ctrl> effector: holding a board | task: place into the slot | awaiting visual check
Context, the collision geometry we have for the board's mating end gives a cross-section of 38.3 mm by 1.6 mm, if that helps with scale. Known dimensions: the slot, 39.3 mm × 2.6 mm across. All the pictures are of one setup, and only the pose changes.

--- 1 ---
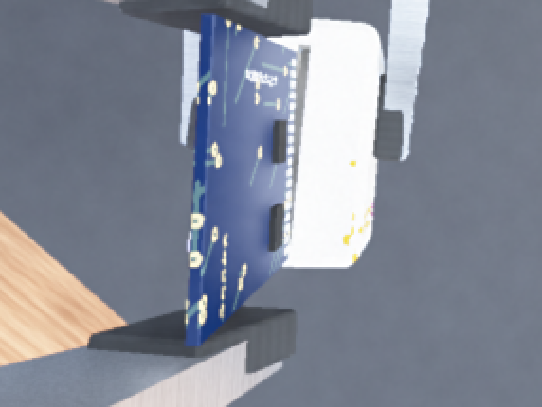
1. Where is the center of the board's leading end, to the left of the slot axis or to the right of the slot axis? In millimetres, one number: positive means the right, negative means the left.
0.6
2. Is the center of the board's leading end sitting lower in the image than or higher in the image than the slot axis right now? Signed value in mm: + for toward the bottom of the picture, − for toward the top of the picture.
2.8

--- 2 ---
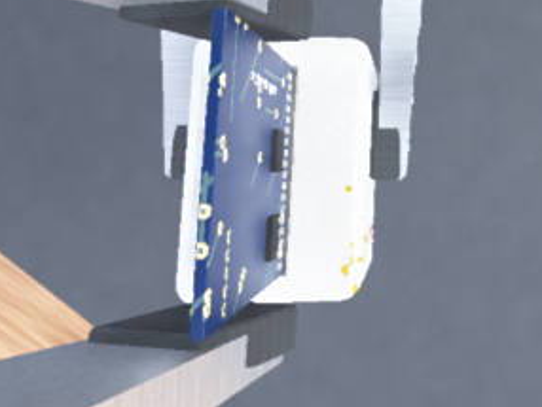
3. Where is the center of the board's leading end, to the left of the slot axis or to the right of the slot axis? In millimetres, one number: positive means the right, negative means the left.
0.0
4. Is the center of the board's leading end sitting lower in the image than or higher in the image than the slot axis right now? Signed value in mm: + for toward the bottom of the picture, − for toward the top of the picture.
0.0

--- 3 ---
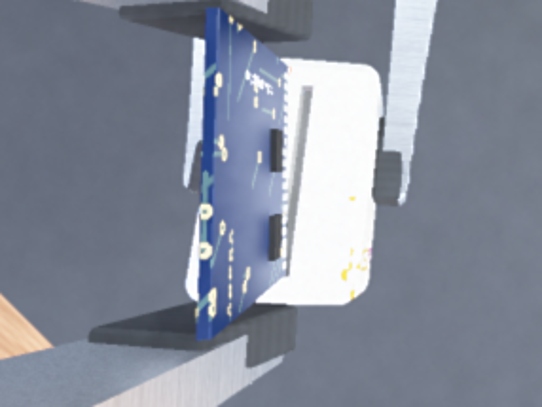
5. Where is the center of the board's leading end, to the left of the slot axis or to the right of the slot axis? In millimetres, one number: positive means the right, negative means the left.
0.0
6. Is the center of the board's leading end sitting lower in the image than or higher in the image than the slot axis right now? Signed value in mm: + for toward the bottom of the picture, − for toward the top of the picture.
0.0

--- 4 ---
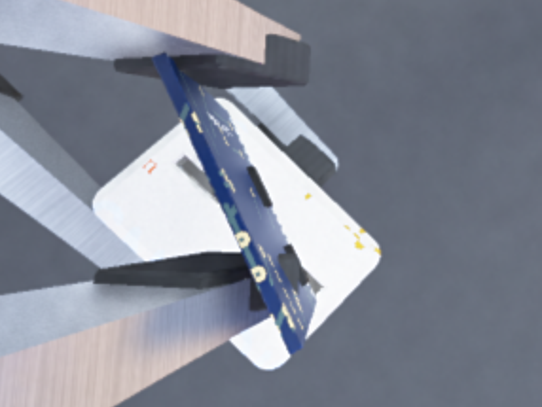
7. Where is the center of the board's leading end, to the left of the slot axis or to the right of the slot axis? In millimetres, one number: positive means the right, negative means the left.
5.0
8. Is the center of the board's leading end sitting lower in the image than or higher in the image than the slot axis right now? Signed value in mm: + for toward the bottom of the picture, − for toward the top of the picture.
-3.4

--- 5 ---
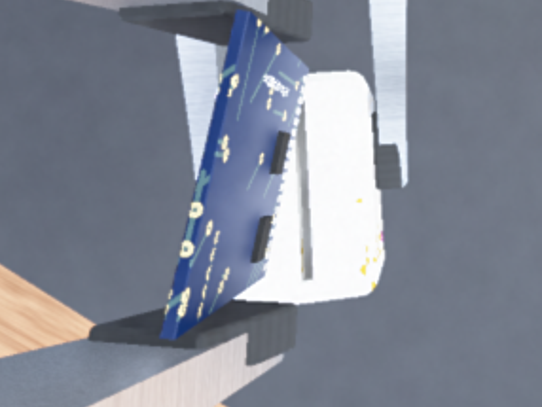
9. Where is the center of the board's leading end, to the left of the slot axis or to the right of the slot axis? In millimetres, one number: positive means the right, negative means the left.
0.0
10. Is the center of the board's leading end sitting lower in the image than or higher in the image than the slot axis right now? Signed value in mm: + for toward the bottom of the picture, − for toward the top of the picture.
-4.2

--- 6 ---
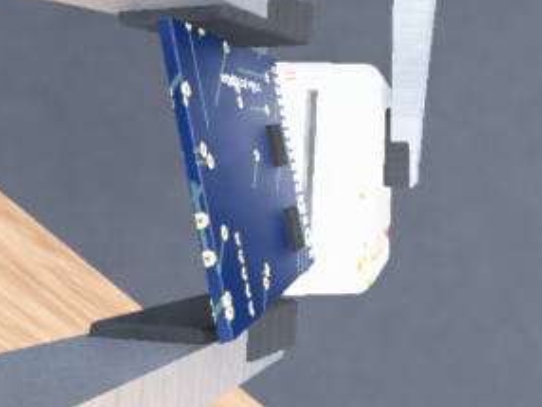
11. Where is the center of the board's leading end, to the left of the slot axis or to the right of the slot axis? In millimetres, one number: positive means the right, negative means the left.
1.4
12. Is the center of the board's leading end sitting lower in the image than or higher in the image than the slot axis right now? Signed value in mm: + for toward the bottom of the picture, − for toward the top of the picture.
-3.8

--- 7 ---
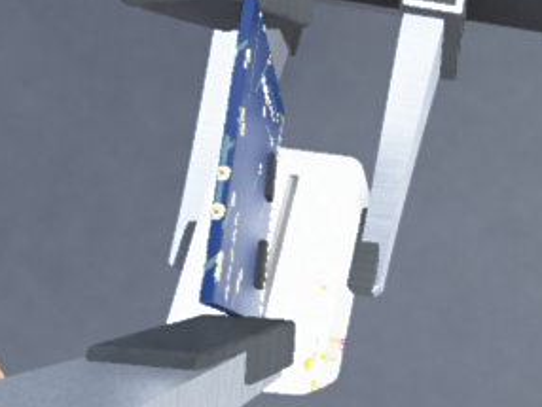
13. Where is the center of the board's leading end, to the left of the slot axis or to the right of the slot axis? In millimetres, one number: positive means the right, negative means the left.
3.7
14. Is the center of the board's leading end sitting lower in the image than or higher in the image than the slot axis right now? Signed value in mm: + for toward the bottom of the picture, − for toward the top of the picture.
-6.1
